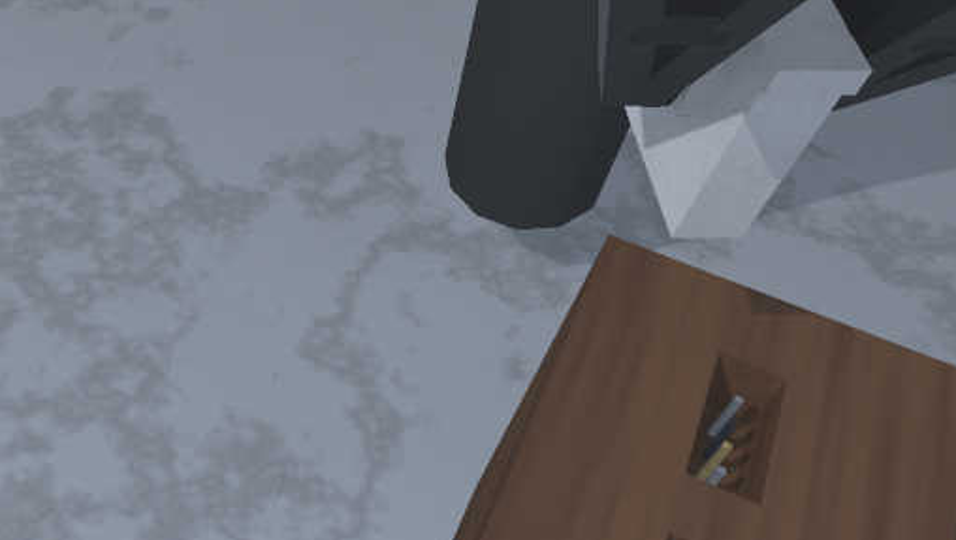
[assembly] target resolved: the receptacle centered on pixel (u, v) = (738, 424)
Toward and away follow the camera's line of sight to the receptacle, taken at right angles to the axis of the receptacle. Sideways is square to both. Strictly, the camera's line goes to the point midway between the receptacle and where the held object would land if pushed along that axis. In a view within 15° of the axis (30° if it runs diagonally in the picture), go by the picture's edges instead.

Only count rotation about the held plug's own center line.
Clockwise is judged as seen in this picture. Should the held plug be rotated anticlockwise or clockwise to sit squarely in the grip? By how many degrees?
clockwise, 2°
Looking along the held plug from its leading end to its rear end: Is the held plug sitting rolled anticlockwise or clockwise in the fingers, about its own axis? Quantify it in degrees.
clockwise, 2°
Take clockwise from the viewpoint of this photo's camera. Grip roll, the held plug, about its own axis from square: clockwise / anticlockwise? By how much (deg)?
anticlockwise, 2°
